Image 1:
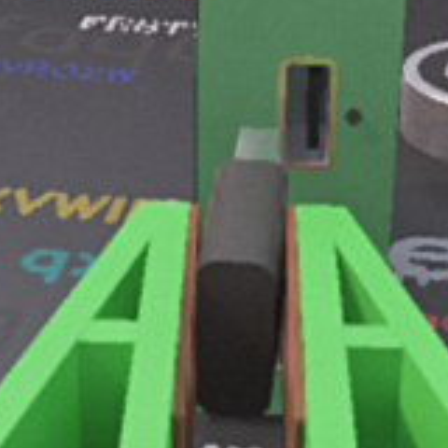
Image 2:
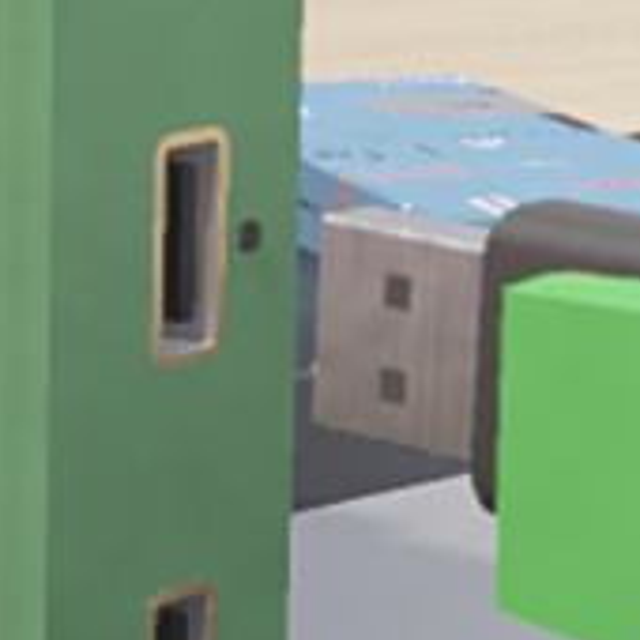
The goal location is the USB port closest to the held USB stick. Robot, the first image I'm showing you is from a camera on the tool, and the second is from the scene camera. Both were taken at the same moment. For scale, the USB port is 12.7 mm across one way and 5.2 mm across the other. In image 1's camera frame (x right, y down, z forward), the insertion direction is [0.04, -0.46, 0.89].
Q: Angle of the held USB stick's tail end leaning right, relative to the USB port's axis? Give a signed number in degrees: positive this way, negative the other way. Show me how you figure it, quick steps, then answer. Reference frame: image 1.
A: Leading end at (259, 177)
30 mm back along its center line: (236, 327)
If it were straight, that would be at (253, 321)
The difference has a component of 17.9 px left
At about 10.92 px/mm, that's 17.9 / 10.92 = 1.6 mm
Its tail end leans asin(1.6 / 30) = 3° that way, so its leading end points right
=> -3
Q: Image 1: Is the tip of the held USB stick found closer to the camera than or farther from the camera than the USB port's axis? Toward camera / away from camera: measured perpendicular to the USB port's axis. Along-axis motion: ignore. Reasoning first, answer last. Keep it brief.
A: Image 1: leading end at (259, 177), USB port at (306, 114)
Image 2: leading end at (340, 314), USB port at (189, 248)
Let g be the gap along the axis, d the offset away from image 1's camera, and s the offset to the right in image 1
s ≈ -5.2 mm
In image 1 it looks 6.6 mm out along the axis: 0.4 g + 0.91 d + 0.03 s = 6.6
In image 2 it looks 8.8 mm out along the axis: 0.79 g + 0.16 d + 0.59 s = 8.8
Solving: g = 14.8 mm, d = 0.9 mm
=> Farther
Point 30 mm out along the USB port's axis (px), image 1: (309, 236)
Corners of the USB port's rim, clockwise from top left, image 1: (285, 63), (331, 64), (327, 165), (282, 163)
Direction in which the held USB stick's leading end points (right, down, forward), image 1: [0.09, -0.48, 0.87]
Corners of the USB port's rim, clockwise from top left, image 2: (163, 148), (219, 137), (215, 345), (159, 359)
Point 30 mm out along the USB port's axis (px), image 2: (629, 323)
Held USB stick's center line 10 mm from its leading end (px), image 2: (485, 347)
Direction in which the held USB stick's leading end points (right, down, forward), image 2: [-0.63, -0.18, 0.76]
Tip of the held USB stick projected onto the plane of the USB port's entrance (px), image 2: (133, 277)
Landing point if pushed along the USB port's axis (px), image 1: (262, 121)
